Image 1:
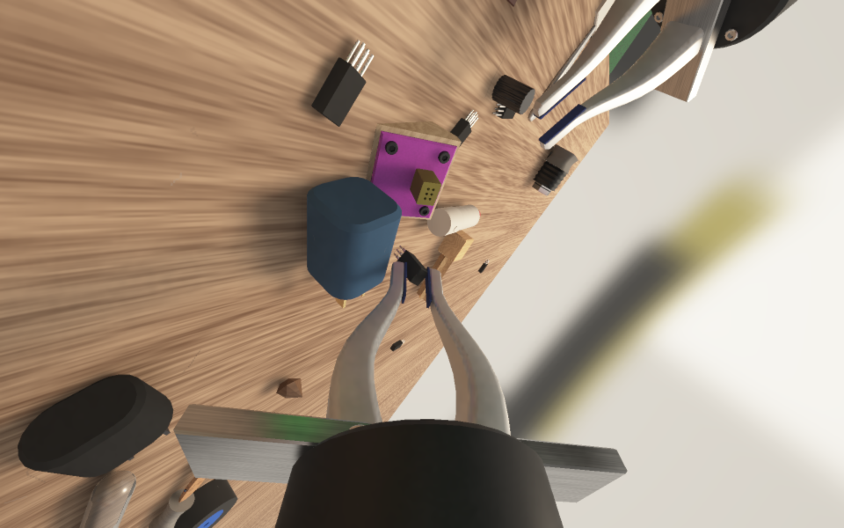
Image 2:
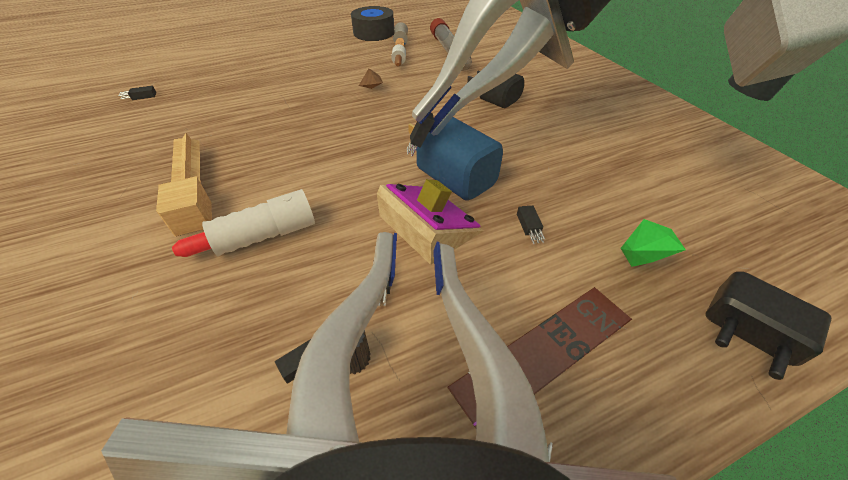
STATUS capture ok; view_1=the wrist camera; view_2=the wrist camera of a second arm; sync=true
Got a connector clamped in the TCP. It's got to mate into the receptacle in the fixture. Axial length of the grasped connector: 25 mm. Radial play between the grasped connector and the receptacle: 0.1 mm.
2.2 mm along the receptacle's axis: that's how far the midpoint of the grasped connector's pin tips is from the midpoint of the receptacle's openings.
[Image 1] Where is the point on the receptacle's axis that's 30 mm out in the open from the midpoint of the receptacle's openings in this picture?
(451, 235)
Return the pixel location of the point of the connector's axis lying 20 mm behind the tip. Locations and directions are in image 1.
(415, 271)
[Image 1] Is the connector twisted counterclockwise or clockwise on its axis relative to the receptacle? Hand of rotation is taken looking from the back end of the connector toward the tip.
clockwise
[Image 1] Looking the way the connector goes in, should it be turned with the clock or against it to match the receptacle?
Against it
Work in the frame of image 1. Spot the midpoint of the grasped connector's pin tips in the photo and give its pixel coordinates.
(398, 250)
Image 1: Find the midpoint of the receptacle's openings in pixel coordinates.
(429, 194)
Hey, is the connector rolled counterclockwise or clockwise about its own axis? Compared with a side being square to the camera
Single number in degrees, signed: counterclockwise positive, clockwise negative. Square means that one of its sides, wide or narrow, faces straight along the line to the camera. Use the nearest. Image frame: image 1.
+16
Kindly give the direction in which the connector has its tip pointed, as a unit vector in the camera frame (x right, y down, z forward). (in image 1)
[-0.46, -0.54, 0.70]
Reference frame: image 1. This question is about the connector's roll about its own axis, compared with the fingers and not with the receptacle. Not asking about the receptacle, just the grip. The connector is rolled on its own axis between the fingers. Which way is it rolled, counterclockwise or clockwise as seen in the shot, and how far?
Clockwise, 29°
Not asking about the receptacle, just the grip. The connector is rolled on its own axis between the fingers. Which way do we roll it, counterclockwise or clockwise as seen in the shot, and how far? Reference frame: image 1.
Counterclockwise, 29°
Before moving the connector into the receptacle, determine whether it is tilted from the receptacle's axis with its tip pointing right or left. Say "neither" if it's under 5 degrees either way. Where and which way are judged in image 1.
left
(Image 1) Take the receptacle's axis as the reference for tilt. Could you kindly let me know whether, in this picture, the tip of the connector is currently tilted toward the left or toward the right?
The tip is tilted toward the left.
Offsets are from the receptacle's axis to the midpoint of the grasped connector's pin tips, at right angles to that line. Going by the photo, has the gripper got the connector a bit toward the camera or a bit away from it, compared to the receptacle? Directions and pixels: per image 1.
A bit away from the camera, 24 mm.
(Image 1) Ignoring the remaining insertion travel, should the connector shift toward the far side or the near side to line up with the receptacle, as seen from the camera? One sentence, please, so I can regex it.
It should shift toward the near side.
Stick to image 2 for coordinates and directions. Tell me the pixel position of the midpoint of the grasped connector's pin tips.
(409, 152)
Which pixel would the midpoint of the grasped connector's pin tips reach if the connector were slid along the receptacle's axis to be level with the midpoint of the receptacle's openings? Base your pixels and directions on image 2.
(407, 156)
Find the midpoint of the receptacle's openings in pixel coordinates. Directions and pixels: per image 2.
(439, 185)
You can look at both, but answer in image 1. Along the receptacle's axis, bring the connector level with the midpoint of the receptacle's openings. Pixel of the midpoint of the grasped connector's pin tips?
(397, 248)
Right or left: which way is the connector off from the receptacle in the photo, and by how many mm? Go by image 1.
Left, 25 mm
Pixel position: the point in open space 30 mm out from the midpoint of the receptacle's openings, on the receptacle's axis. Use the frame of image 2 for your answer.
(465, 130)
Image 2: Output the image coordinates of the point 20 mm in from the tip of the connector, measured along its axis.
(424, 122)
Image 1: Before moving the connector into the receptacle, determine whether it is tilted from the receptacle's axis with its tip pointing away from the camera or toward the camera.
away
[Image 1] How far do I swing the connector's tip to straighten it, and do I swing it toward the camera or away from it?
6°, toward the camera
